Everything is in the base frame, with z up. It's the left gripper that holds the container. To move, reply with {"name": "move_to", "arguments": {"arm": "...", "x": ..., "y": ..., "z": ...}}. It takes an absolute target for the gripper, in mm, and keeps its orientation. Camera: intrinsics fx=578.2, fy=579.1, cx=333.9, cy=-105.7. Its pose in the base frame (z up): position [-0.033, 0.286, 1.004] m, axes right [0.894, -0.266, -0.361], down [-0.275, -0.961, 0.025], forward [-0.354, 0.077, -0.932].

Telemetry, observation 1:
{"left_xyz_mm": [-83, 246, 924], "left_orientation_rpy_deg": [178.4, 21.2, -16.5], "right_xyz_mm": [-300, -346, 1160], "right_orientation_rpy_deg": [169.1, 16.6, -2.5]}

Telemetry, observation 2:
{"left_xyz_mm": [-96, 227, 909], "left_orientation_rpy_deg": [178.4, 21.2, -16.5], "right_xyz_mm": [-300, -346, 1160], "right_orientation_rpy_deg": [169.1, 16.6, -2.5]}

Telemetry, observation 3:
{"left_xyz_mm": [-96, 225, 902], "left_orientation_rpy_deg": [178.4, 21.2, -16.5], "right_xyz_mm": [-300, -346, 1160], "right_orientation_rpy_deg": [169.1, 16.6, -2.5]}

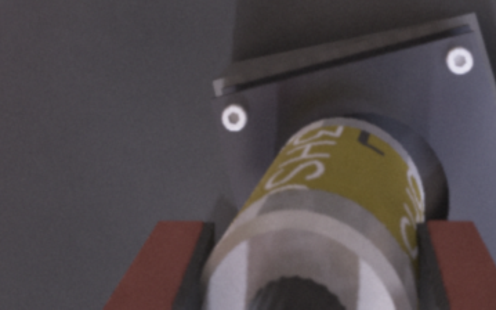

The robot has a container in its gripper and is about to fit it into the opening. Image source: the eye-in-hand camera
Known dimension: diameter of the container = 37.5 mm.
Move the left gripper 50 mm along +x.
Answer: {"name": "move_to", "arguments": {"arm": "left", "x": -46, "y": 225, "z": 902}}
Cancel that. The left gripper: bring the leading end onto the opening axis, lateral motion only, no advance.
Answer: {"name": "move_to", "arguments": {"arm": "left", "x": -92, "y": 222, "z": 901}}
